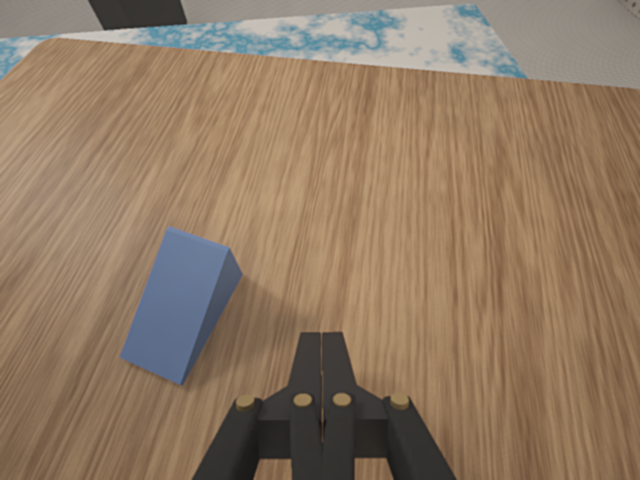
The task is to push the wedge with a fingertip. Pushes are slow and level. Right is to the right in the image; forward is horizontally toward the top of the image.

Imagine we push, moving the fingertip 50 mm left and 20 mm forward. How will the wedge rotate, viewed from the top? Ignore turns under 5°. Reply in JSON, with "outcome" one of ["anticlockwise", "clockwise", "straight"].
{"outcome": "straight"}
